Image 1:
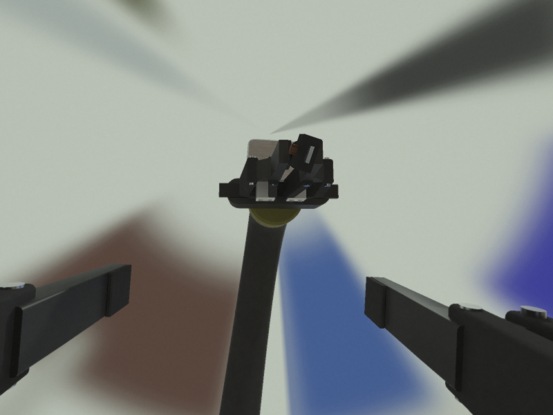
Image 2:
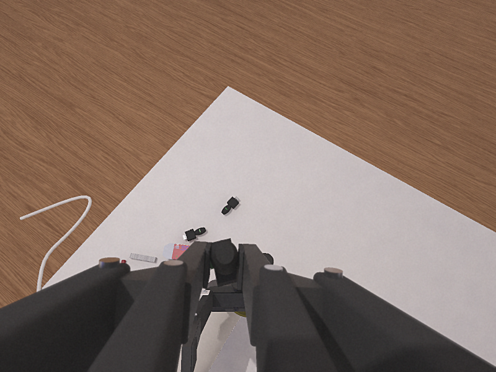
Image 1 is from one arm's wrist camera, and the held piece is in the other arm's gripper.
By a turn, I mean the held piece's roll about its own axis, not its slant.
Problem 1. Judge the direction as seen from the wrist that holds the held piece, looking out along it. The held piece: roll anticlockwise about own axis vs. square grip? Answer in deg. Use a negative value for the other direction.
16
